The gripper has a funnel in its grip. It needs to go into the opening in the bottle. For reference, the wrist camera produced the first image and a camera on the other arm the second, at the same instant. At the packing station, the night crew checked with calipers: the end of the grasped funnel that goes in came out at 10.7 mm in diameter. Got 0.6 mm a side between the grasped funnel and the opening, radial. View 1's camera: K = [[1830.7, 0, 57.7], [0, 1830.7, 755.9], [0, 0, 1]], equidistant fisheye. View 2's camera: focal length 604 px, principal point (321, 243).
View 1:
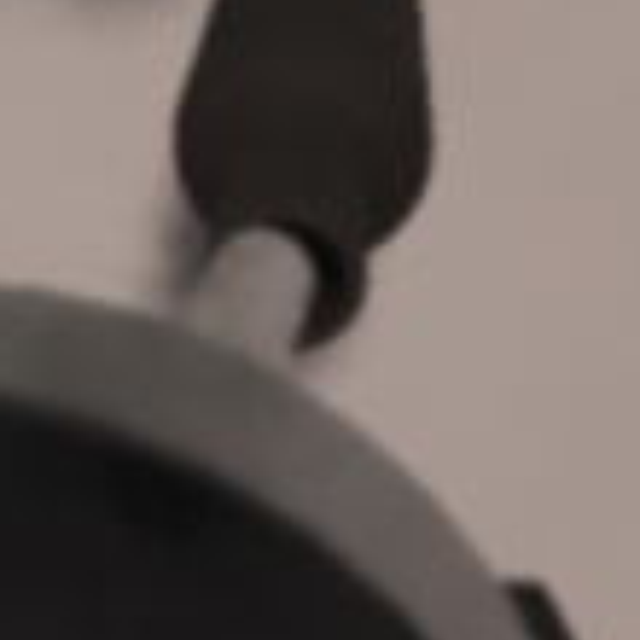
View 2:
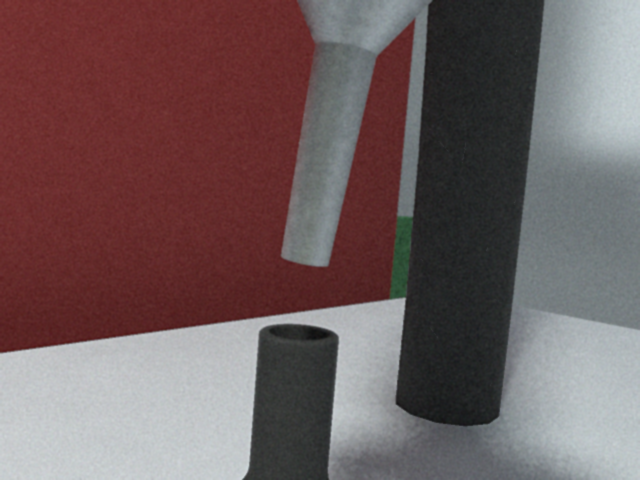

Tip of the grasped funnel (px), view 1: (262, 277)
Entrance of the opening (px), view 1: (285, 280)
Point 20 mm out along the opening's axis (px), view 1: (274, 371)
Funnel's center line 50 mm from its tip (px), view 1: (118, 577)
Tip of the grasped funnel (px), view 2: (304, 260)
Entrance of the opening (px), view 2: (299, 332)
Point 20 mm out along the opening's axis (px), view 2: (307, 229)
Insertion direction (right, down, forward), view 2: [-0.08, 0.99, 0.09]
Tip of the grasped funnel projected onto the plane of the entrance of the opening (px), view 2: (298, 341)
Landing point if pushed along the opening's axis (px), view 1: (271, 216)

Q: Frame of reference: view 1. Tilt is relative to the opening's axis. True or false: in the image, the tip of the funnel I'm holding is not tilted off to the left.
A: True

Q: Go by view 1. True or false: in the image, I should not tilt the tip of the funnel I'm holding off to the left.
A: False

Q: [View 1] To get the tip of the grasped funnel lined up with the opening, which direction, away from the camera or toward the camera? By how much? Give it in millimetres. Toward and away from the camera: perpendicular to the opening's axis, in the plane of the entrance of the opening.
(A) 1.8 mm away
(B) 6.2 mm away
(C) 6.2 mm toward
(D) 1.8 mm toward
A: B

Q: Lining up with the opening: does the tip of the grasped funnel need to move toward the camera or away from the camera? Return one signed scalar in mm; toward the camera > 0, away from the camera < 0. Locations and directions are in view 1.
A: -6.2

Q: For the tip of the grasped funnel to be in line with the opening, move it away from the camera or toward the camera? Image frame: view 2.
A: Away

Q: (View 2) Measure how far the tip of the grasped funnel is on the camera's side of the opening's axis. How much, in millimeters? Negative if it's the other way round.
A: 6.6
